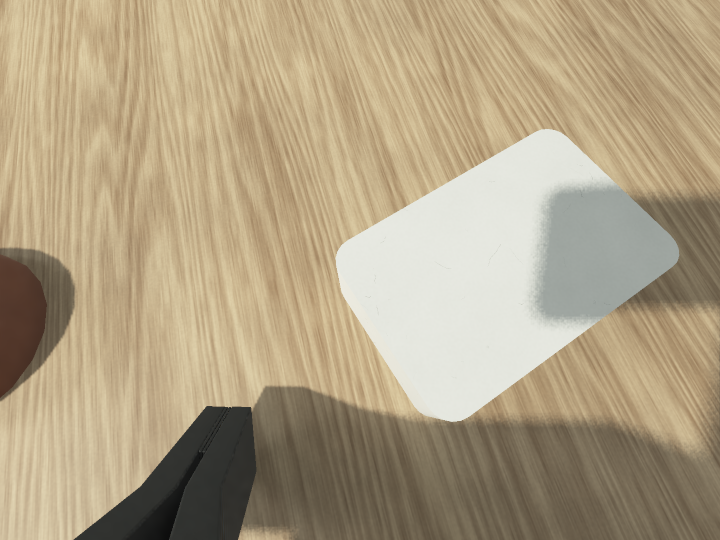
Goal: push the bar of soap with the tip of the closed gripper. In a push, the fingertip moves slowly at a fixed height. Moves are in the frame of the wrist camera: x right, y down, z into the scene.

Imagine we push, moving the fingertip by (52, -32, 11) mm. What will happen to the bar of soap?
It slides along with almost no turn.

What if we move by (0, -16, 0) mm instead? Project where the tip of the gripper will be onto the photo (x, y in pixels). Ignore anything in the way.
(231, 377)

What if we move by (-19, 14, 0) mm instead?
(160, 492)

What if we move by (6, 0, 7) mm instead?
(263, 428)
